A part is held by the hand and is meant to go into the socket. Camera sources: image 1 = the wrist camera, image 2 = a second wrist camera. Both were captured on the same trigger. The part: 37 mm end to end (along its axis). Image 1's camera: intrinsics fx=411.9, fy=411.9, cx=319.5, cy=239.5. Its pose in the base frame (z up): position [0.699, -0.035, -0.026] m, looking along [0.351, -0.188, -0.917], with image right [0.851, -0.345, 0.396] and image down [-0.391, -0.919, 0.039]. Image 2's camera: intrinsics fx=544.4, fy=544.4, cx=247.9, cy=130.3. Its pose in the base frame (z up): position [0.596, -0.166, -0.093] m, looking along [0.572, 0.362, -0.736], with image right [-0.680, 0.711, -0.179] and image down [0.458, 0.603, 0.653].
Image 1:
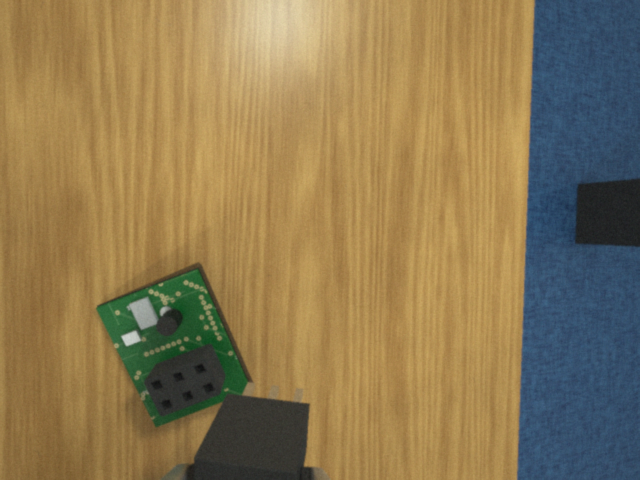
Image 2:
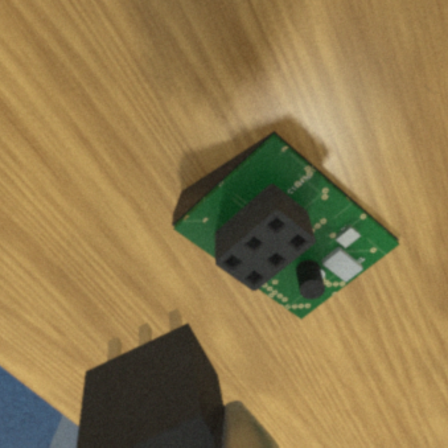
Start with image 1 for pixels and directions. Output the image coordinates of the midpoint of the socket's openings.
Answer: [182, 387]
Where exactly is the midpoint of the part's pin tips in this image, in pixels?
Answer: [274, 399]
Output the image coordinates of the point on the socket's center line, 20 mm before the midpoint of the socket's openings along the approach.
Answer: [166, 421]
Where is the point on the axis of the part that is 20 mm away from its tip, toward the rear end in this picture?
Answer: [260, 443]
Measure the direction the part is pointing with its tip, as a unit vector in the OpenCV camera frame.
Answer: [0.10, -0.25, 0.96]
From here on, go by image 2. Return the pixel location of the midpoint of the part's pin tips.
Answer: [152, 339]
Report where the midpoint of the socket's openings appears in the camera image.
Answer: [265, 252]
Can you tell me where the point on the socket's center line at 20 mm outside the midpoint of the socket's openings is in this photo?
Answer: [273, 310]
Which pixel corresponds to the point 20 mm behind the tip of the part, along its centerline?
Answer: [154, 402]
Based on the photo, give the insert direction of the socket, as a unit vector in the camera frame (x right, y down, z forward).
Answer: [-0.06, -0.46, 0.89]
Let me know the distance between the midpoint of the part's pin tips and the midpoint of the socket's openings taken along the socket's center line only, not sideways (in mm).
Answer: 13
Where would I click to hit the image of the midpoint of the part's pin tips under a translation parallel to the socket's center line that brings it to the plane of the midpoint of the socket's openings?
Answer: [156, 301]
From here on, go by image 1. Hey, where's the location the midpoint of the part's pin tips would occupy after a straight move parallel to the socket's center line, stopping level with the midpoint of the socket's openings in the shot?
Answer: [275, 379]
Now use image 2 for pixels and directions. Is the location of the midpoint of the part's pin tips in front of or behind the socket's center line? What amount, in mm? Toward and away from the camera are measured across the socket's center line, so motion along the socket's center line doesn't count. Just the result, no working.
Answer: 16 mm behind
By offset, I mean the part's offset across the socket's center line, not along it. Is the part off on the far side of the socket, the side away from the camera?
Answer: Yes
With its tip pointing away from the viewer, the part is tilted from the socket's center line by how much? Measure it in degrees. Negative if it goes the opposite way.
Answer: +8.7
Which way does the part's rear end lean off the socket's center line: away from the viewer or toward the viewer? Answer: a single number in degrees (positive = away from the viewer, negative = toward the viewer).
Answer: -8.7
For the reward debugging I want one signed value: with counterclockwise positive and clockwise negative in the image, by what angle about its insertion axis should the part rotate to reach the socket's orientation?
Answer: 24.2°
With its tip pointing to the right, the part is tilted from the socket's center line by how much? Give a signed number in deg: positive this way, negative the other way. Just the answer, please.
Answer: -7.1
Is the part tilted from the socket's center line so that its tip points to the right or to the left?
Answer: left
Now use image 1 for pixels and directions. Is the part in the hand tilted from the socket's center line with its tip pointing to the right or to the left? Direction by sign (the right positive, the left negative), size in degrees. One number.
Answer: +8.6
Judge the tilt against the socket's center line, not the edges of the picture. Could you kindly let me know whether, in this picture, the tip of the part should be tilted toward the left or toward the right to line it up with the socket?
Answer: The tip should be tilted toward the left.
